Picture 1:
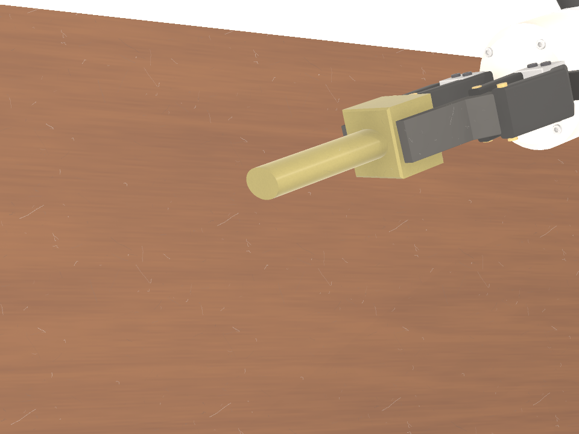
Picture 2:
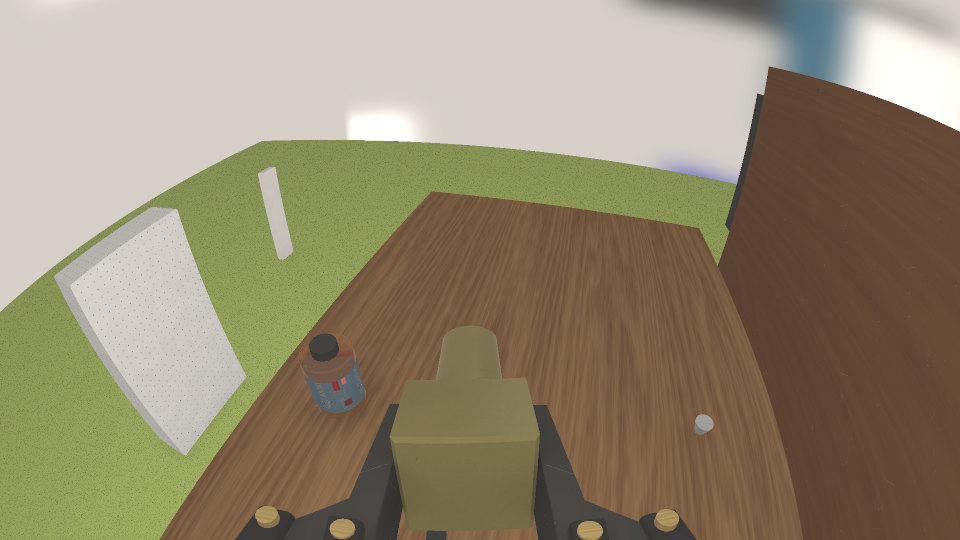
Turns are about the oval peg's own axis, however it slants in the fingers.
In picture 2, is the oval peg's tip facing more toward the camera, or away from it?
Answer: Away
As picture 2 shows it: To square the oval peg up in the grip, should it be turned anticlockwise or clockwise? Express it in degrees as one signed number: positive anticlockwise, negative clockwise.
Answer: -2
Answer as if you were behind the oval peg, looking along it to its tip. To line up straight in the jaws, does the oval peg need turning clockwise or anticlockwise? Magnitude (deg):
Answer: 2 degrees clockwise
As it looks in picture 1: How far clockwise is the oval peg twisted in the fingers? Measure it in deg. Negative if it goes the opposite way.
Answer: +2
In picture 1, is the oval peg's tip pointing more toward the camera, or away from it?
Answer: Toward
